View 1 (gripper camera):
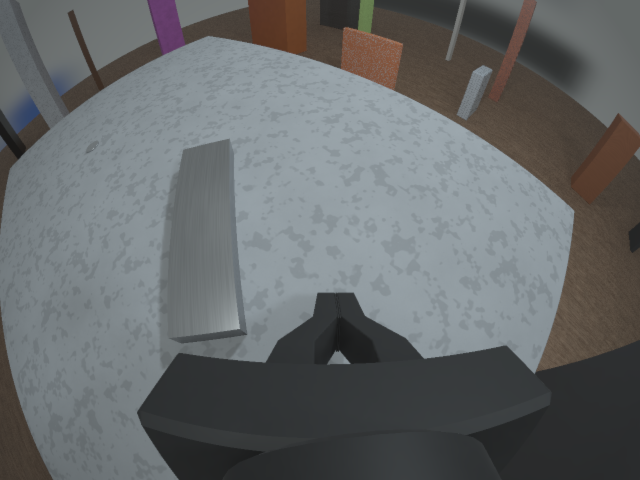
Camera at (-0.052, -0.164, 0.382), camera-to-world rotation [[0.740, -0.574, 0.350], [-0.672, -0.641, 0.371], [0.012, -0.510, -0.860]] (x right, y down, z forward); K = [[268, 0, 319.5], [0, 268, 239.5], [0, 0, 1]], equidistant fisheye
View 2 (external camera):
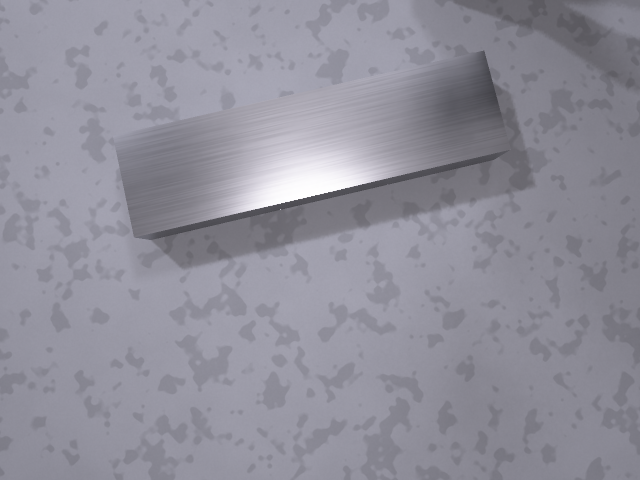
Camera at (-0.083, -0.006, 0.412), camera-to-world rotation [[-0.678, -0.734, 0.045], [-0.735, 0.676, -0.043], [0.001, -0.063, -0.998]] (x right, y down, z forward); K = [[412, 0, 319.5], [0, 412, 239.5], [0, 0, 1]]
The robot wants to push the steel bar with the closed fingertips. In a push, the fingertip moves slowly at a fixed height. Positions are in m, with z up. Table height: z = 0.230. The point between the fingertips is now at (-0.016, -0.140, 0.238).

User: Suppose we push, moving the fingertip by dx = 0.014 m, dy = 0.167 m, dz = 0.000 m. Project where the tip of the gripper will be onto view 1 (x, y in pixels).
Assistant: (212, 151)

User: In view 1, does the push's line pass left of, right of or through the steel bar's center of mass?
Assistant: Right of it

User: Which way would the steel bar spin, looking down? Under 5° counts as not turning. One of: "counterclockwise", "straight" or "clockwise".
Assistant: counterclockwise
